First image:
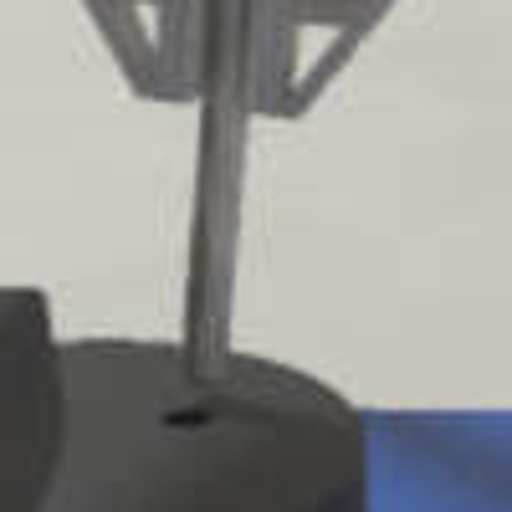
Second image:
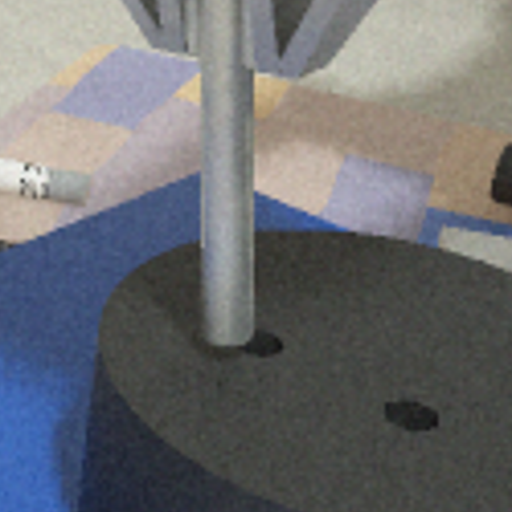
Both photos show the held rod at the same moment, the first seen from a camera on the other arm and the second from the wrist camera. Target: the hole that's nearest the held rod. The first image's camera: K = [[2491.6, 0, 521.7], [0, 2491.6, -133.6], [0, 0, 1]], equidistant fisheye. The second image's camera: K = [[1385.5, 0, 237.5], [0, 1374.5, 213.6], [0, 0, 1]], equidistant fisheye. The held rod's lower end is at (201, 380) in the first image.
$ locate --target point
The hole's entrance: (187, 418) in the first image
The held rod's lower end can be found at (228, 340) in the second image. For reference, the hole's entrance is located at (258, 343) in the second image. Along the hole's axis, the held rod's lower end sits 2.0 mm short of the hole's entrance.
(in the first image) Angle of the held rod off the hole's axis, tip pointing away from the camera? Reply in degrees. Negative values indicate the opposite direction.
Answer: -3.0

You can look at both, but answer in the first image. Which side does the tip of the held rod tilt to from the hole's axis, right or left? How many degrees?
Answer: left, 8.1°

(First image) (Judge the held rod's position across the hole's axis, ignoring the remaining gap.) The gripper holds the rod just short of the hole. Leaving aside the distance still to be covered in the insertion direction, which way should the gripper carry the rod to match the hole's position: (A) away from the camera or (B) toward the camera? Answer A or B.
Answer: B
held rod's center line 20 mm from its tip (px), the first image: (218, 183)
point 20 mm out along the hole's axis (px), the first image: (174, 221)
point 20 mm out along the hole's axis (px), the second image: (291, 158)
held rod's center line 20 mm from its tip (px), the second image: (227, 146)
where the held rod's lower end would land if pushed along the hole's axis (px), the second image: (224, 358)
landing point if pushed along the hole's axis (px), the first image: (202, 399)

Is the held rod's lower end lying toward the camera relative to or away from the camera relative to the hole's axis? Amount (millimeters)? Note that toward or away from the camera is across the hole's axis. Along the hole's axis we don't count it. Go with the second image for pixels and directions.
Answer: toward, 4.1 mm
